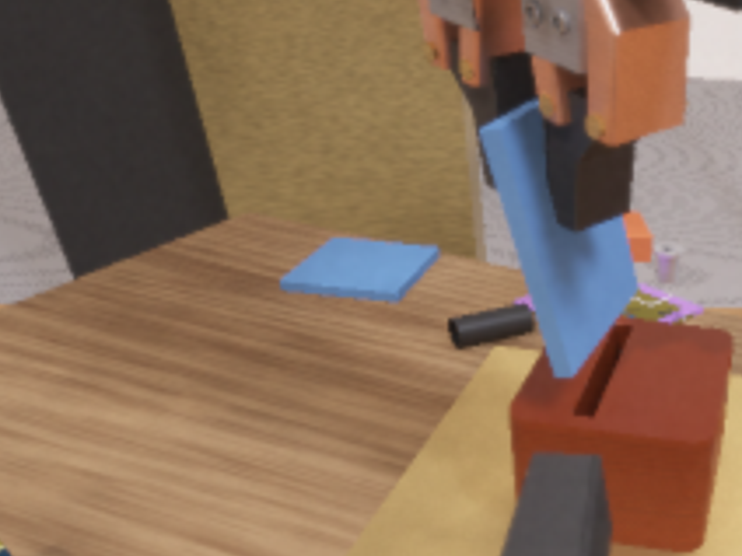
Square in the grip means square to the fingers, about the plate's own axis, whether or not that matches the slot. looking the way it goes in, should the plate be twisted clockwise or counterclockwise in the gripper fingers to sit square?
clockwise
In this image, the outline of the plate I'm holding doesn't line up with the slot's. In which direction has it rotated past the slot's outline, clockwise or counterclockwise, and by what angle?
Clockwise, 7°.
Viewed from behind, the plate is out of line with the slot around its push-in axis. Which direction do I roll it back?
Counterclockwise
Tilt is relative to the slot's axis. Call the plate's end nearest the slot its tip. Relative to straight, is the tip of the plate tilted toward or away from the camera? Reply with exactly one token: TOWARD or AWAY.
TOWARD
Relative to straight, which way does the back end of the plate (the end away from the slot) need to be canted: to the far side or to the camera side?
Camera side
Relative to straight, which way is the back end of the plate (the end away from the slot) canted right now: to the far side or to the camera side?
Far side
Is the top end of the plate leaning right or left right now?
Left
